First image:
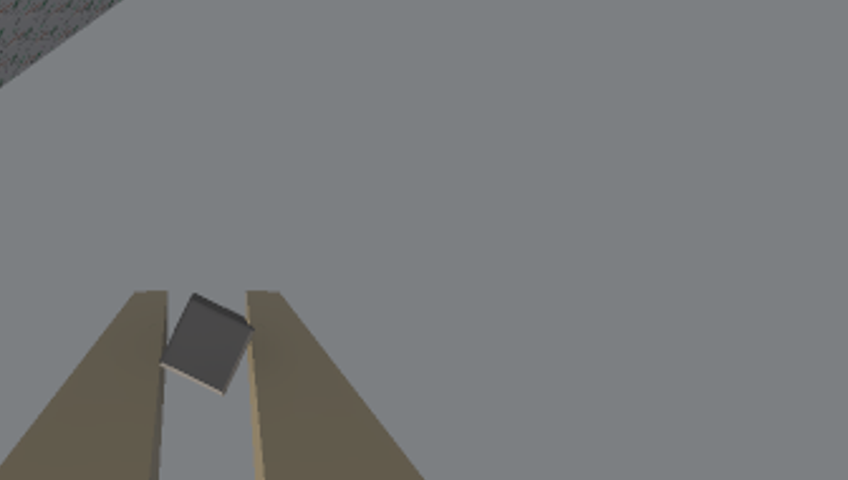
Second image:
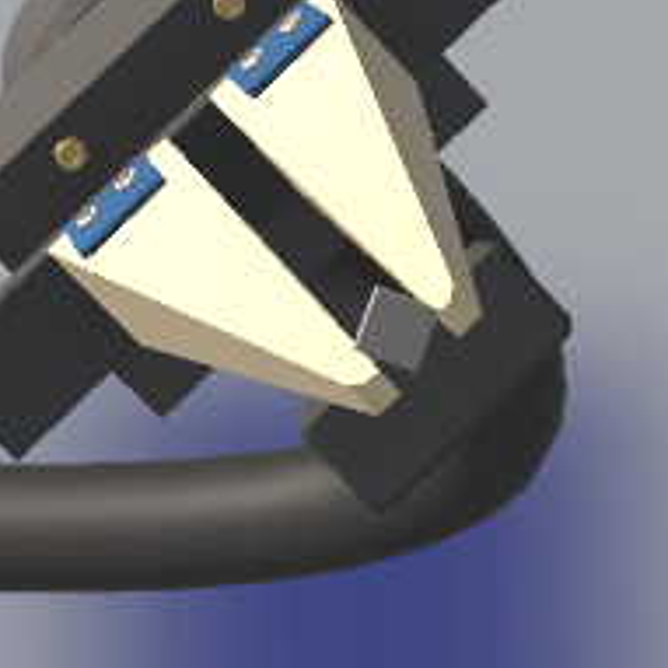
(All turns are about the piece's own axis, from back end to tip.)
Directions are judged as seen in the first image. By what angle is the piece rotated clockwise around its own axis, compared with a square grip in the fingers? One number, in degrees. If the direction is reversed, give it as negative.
+26

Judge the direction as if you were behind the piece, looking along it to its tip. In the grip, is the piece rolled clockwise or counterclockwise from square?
clockwise

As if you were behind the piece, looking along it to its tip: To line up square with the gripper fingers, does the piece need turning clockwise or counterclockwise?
counterclockwise

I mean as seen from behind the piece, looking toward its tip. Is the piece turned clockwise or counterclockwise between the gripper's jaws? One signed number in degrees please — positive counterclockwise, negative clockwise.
-26
